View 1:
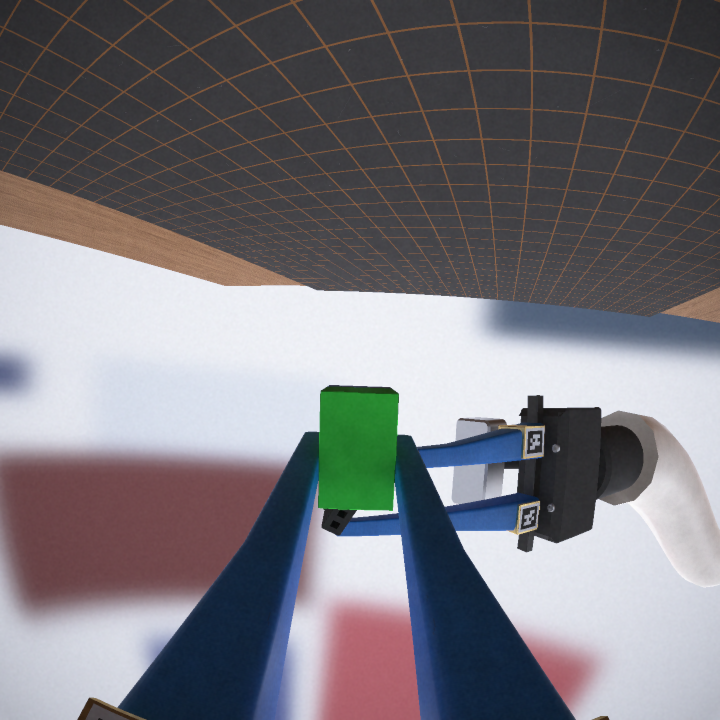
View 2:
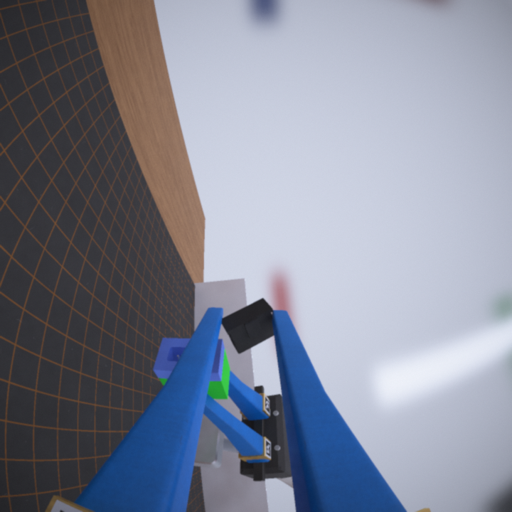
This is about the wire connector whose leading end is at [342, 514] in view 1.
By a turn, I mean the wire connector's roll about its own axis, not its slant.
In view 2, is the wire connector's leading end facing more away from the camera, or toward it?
Away

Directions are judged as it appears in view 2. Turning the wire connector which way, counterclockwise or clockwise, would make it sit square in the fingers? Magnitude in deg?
Clockwise, 27°

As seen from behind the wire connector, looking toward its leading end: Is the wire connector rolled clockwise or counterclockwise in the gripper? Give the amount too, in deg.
Counterclockwise, 27°

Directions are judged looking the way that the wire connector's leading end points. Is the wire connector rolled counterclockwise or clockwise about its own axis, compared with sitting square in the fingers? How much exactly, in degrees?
Counterclockwise, 27°
